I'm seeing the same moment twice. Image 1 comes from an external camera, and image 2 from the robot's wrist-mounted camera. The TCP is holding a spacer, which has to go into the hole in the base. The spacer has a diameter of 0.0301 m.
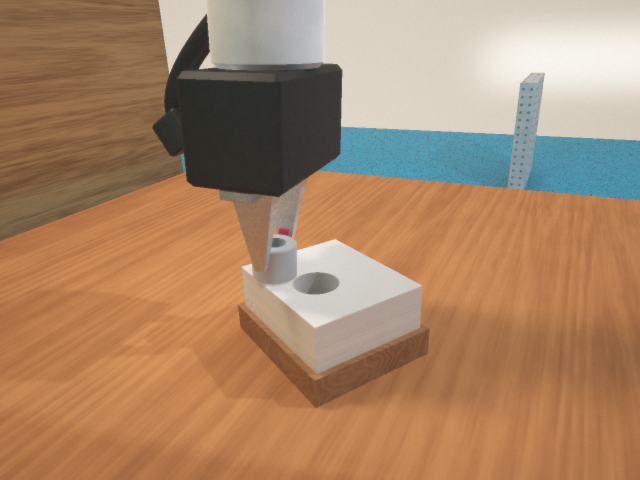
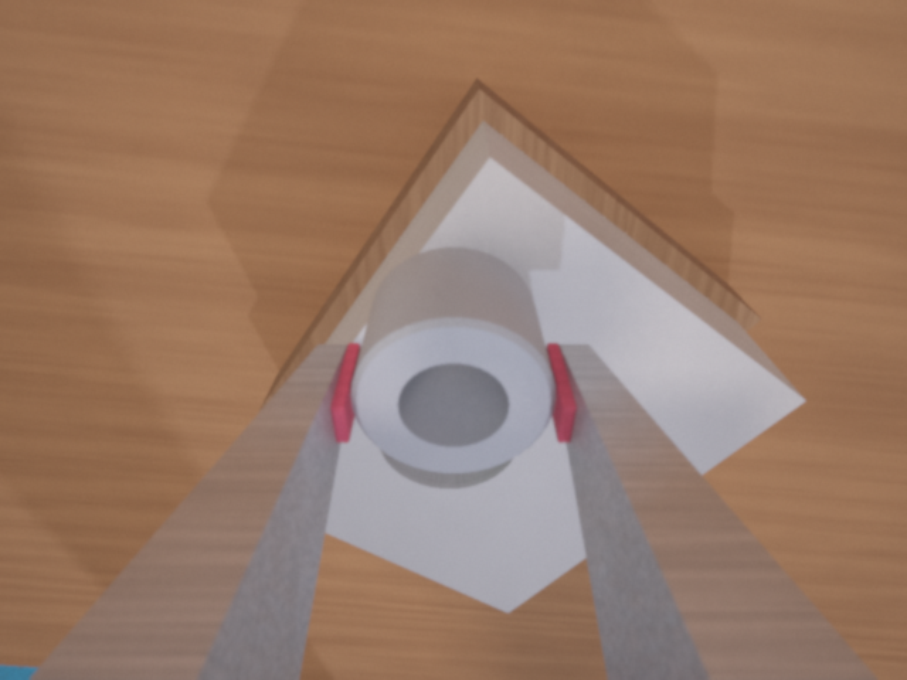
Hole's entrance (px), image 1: (316, 282)
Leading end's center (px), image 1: (274, 273)
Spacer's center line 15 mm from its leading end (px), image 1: (274, 253)
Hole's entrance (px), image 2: (448, 439)
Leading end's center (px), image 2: (453, 323)
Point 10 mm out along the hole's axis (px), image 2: (447, 474)
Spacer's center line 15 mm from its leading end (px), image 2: (453, 374)
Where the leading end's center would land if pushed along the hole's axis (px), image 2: (453, 318)
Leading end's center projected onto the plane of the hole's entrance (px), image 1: (275, 275)

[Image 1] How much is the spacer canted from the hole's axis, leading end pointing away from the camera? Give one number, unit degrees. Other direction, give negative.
0

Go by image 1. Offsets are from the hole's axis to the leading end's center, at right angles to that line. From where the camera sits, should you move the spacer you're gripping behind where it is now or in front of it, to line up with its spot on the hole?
In front

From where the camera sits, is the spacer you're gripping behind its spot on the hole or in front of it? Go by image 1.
Behind

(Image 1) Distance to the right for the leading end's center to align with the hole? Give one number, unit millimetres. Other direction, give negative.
27
